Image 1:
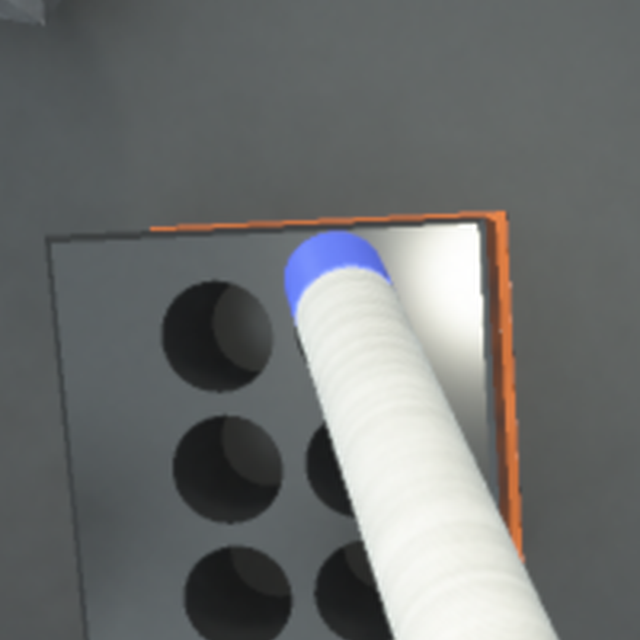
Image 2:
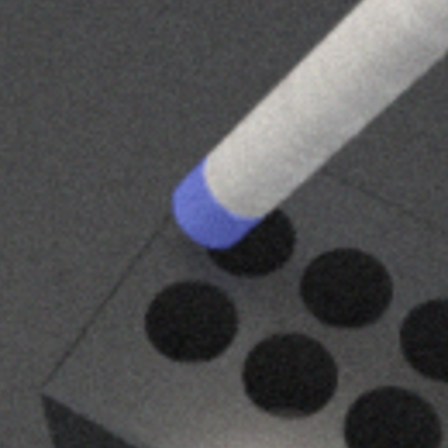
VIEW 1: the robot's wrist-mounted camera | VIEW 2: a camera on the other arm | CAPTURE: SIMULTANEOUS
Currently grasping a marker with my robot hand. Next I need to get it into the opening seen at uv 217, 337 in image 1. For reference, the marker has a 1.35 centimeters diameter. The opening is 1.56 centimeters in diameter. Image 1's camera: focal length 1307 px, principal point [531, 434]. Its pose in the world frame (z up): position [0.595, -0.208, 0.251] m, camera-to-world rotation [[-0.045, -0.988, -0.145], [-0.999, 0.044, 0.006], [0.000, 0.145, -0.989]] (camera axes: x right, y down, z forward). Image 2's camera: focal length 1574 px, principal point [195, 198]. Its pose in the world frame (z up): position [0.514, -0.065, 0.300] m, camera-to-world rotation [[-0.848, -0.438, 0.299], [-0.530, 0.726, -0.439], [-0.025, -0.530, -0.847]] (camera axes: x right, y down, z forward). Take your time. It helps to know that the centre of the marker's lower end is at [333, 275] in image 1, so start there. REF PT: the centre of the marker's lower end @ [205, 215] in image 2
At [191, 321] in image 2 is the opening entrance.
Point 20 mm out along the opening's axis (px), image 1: [178, 348]
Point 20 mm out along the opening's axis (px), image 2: [188, 261]
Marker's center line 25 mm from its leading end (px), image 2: [282, 142]
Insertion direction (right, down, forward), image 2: [0.02, 0.53, 0.85]
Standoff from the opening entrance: 3.0 mm
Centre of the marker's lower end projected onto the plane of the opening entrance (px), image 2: [205, 224]
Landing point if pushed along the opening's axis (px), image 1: [336, 274]

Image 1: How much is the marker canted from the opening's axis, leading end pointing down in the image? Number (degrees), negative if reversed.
-24

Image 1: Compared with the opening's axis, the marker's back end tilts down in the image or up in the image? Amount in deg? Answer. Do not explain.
24 degrees down

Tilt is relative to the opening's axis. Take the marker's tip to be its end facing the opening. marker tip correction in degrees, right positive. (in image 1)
17

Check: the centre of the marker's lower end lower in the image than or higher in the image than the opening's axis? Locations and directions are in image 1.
Higher

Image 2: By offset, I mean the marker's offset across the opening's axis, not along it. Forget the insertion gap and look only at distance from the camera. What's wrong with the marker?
Too far from the camera.
